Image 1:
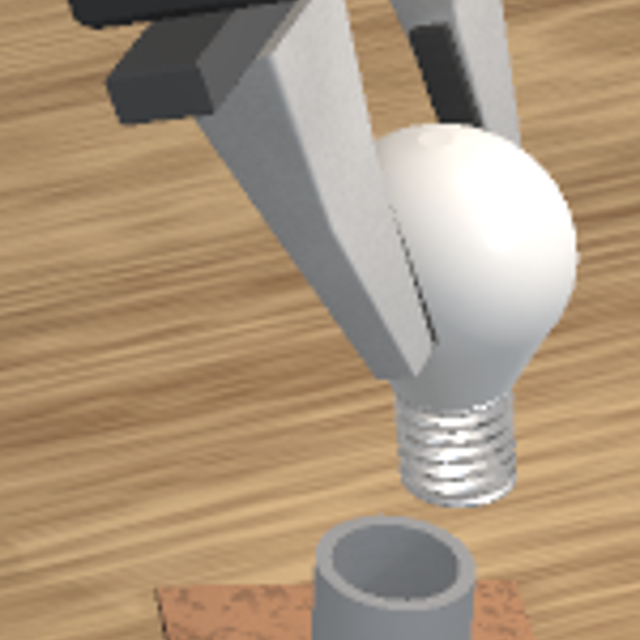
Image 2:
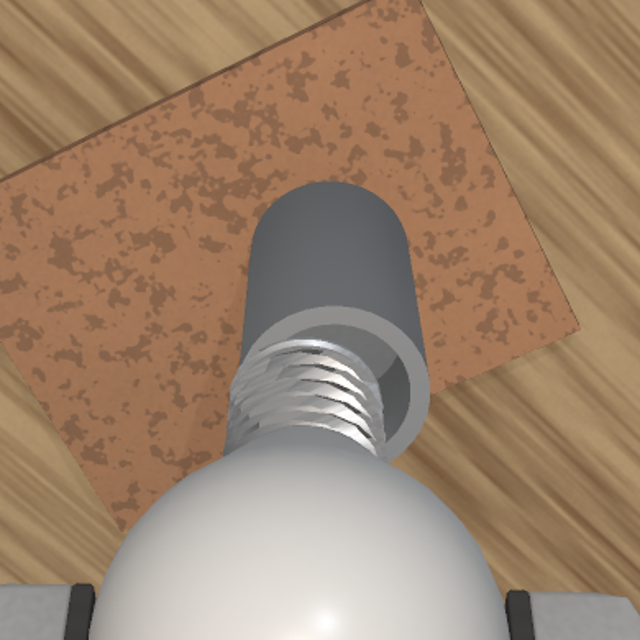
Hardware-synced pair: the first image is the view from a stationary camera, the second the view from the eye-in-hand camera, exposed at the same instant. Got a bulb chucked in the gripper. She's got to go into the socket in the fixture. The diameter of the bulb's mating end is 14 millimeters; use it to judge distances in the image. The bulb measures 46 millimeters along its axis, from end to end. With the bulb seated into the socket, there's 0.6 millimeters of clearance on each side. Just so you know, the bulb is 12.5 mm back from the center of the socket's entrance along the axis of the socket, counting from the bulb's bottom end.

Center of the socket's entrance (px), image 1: (395, 561)
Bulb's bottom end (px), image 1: (458, 479)
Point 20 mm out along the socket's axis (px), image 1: (403, 426)
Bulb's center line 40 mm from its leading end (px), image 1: (439, 187)
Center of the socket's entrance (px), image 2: (333, 394)
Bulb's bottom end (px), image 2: (306, 398)
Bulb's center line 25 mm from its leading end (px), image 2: (301, 592)
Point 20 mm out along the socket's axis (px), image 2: (336, 504)
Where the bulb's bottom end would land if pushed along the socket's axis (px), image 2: (306, 336)
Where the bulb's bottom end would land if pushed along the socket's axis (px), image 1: (452, 562)
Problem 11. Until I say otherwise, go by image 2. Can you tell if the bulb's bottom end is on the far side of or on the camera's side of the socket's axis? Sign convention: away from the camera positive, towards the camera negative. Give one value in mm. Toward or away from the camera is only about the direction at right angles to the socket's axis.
-6
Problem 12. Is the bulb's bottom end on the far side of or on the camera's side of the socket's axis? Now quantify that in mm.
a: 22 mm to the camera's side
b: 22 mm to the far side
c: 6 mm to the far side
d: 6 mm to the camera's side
d
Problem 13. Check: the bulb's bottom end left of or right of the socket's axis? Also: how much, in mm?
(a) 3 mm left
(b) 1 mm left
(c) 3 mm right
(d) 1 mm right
a
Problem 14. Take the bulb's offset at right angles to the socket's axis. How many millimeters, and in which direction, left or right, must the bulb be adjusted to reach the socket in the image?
3 mm, right
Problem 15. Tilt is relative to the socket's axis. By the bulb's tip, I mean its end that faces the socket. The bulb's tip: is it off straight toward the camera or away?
Toward, by 6.6°.
